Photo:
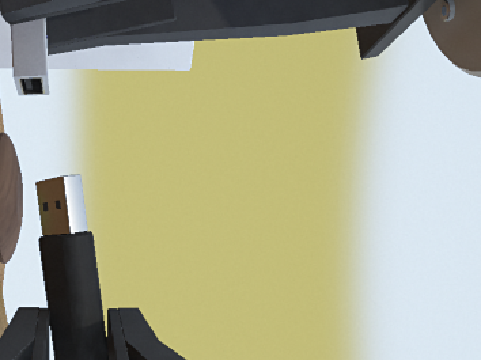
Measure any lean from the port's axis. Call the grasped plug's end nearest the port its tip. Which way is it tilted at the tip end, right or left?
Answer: left
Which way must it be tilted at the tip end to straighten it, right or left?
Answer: right
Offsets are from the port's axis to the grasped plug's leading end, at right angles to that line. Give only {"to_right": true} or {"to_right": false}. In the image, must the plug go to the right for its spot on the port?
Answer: {"to_right": false}
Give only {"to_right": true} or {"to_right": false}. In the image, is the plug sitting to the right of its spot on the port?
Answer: {"to_right": true}
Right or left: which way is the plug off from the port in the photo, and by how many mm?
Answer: Right, 4.5 mm
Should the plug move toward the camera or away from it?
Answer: away
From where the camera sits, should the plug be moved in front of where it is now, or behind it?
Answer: behind
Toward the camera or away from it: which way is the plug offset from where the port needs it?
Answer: Toward
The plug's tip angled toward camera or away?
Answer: toward
